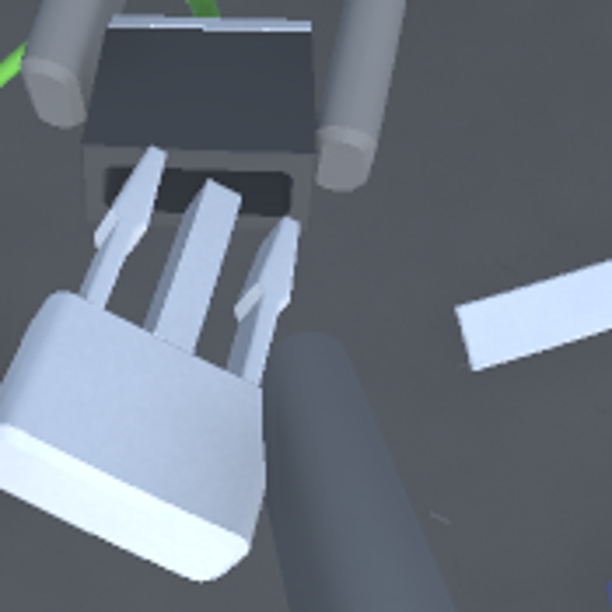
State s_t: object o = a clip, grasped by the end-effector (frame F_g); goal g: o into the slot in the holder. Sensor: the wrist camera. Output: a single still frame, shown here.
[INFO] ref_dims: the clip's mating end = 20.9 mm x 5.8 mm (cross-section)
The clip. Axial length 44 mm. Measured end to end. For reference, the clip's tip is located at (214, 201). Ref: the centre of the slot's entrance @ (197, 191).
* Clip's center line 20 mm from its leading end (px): (171, 326)
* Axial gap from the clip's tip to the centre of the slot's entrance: 6.7 mm
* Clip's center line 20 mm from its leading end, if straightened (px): (204, 331)
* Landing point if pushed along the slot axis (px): (216, 163)
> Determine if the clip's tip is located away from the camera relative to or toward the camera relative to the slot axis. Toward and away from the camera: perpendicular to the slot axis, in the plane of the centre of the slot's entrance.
Toward
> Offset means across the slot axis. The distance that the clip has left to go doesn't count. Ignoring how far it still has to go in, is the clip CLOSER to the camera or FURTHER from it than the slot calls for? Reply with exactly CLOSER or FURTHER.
CLOSER
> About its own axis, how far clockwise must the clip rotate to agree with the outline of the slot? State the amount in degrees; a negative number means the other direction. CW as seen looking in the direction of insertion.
-26
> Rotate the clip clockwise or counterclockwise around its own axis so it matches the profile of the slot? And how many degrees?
26° counterclockwise
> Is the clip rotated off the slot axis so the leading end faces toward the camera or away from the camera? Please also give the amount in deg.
0°
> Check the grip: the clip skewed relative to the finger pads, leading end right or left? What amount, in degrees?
16° right
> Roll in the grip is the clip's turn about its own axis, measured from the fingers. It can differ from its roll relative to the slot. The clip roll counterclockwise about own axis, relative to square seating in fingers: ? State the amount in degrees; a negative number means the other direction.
-26
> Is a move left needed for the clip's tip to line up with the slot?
Yes
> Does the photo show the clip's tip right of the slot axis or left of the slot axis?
Right
